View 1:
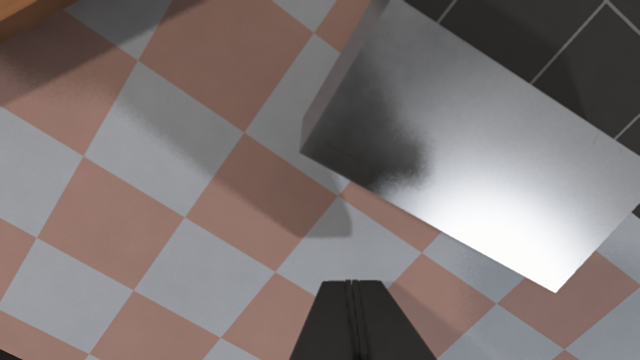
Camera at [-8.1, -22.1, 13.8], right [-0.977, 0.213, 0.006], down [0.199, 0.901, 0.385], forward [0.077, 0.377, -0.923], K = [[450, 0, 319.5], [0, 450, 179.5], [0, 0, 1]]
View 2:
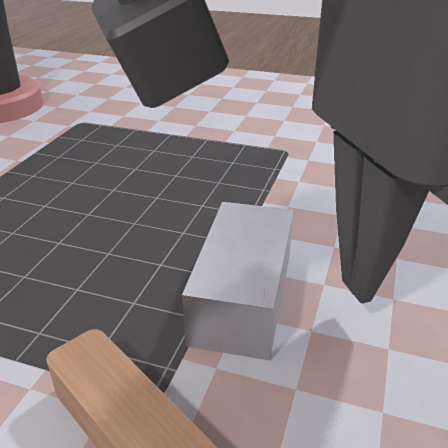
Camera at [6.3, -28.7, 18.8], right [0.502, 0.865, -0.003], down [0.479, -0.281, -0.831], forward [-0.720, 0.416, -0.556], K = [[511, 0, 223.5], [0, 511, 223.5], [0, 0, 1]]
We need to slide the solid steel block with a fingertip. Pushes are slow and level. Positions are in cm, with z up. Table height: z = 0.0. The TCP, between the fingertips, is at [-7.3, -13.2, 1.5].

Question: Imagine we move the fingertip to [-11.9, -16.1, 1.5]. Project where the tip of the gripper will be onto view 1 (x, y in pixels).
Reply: [488, 177]

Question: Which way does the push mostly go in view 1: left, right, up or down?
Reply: right

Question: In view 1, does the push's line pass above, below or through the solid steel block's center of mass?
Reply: Below it

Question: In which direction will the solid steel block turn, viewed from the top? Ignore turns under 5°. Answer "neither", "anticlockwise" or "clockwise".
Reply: anticlockwise
